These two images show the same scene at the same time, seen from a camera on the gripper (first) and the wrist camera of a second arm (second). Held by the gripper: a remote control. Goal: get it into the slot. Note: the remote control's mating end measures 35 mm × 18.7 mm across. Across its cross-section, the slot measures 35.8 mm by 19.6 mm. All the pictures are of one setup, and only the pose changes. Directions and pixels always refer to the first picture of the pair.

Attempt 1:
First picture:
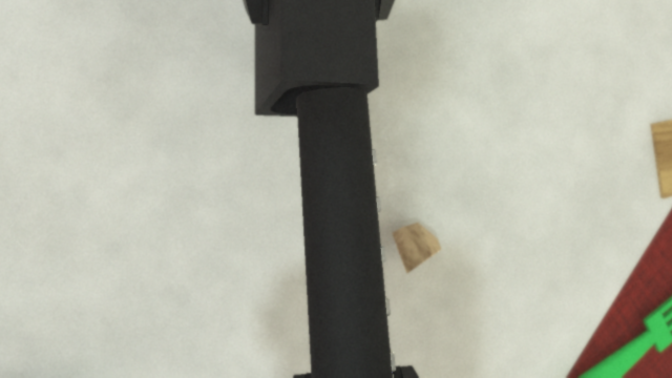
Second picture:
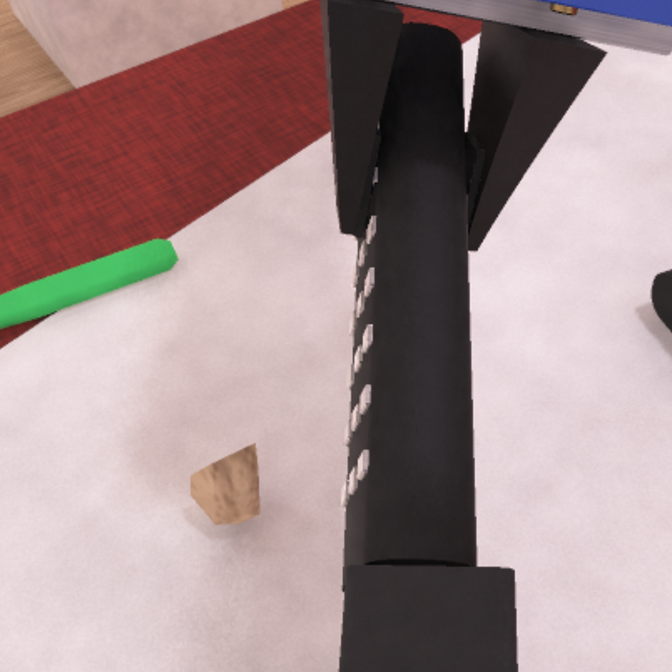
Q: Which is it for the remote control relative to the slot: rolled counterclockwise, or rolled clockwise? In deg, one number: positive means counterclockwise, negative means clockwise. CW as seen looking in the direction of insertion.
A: 18.5
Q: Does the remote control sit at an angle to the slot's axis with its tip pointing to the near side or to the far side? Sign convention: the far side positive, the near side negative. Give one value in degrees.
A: 3.0

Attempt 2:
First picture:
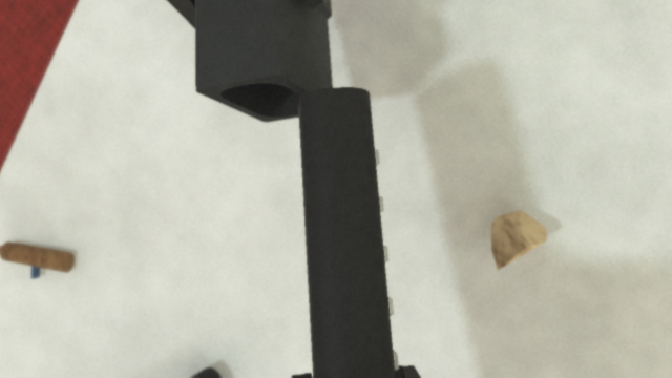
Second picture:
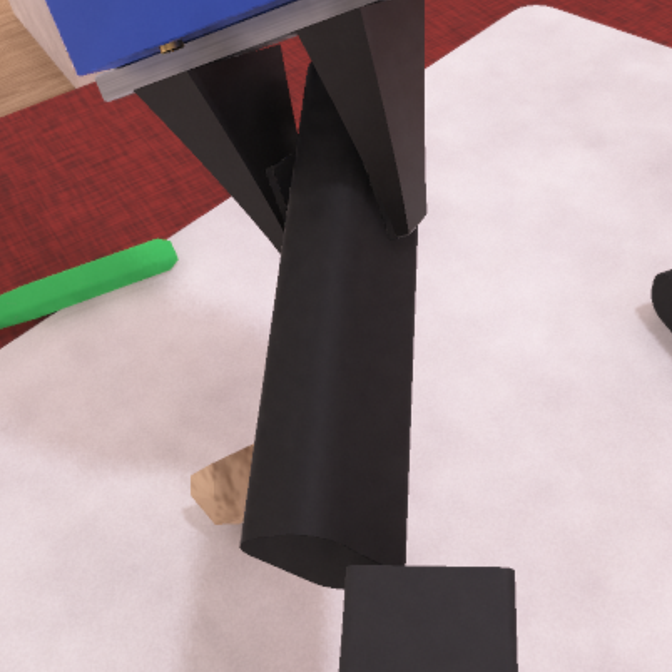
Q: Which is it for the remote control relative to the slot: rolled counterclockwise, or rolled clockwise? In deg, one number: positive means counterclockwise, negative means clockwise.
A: -23.8
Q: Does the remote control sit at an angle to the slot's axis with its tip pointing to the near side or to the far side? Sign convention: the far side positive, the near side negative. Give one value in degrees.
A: 0.0

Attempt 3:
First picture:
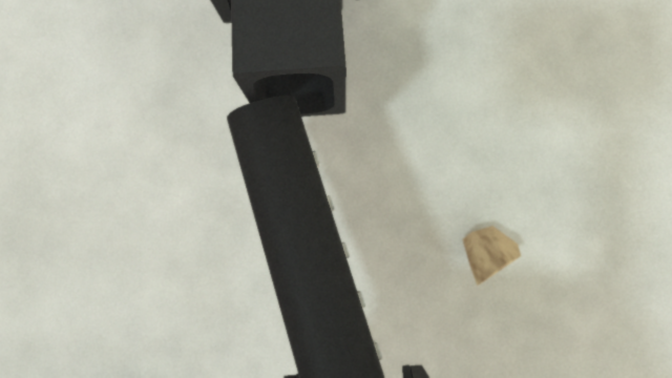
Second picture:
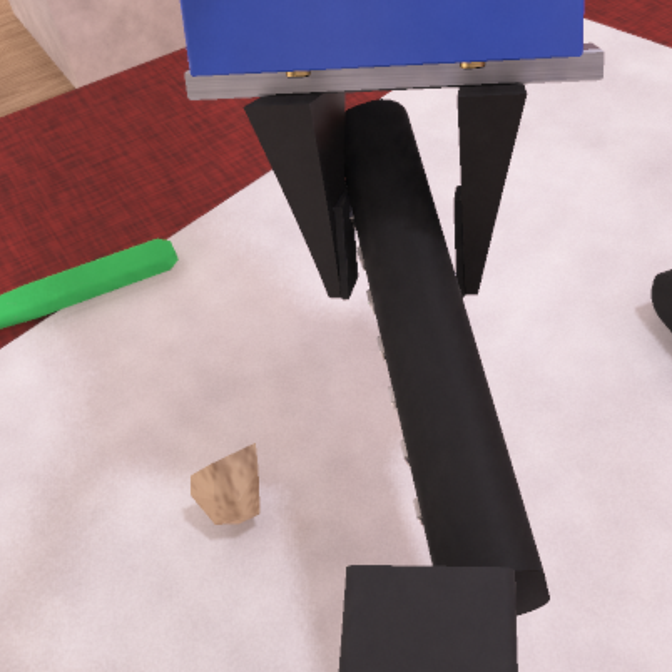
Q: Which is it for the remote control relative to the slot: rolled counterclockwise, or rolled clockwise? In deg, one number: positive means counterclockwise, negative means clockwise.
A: -5.8
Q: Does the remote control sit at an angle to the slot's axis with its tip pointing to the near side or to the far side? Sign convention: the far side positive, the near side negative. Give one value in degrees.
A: 1.9

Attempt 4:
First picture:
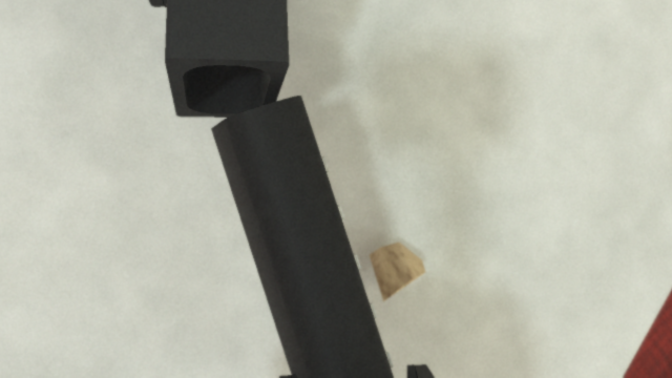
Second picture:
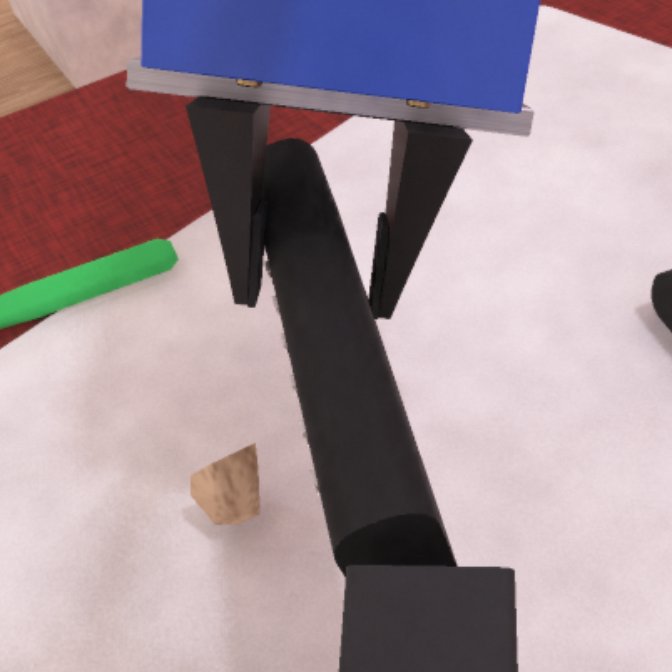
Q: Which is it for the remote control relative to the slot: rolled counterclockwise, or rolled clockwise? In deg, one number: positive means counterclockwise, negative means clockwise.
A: -6.3
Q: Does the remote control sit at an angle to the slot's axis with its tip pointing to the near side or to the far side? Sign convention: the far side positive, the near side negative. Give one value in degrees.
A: -13.2

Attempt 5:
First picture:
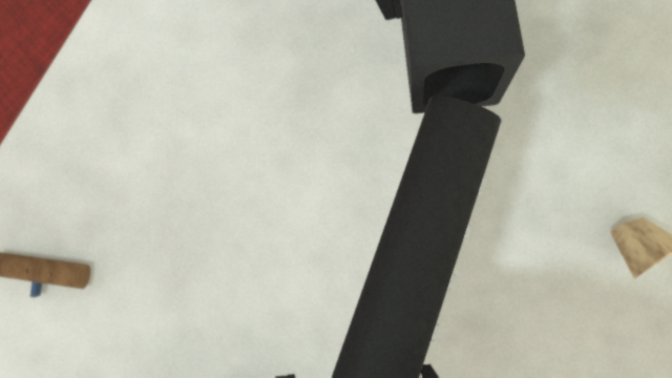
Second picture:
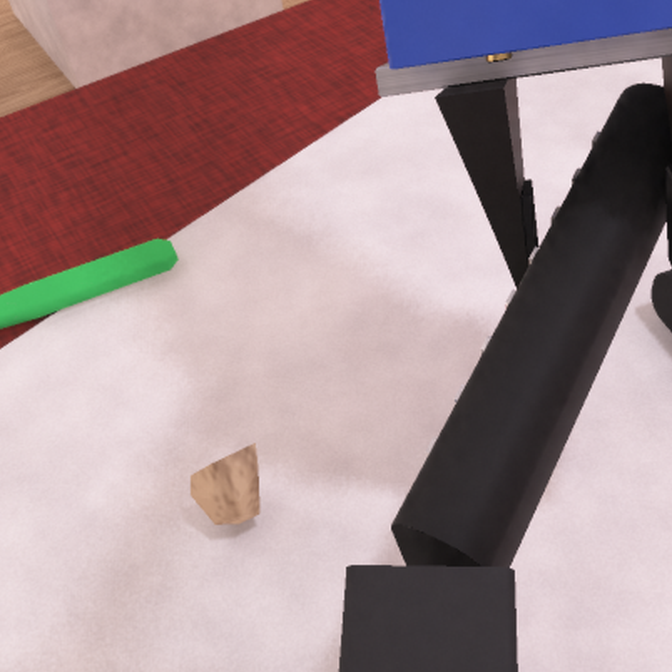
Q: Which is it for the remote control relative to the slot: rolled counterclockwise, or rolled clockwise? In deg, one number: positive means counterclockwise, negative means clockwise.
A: -2.1

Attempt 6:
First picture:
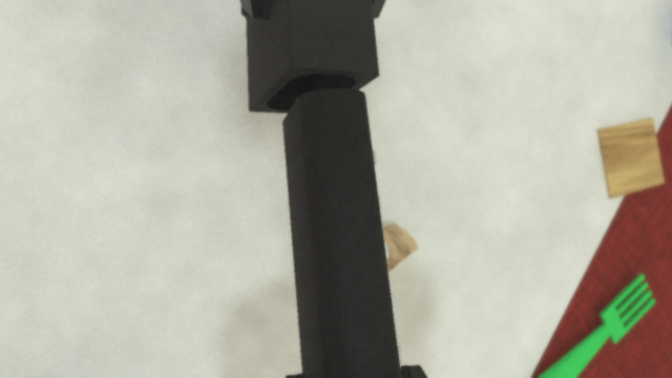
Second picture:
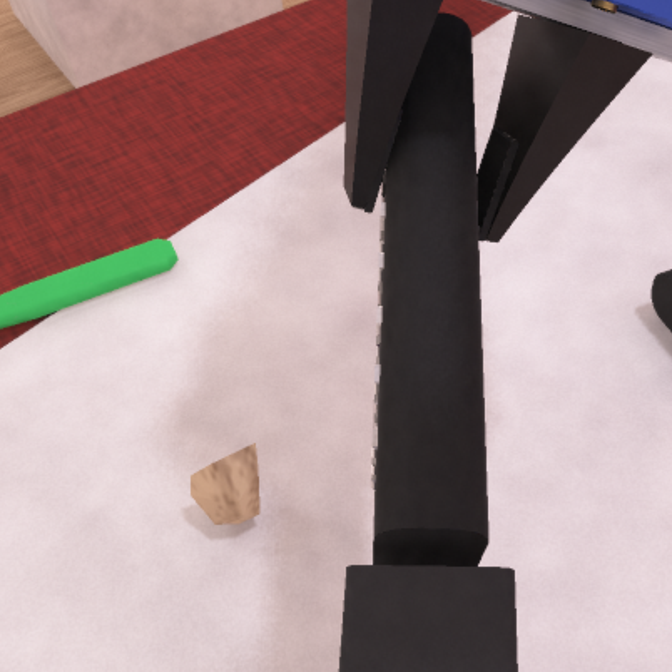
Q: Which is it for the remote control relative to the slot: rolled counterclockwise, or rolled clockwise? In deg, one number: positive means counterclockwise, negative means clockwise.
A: 7.7
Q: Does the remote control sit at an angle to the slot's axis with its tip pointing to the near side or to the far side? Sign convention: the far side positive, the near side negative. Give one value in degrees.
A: 1.7
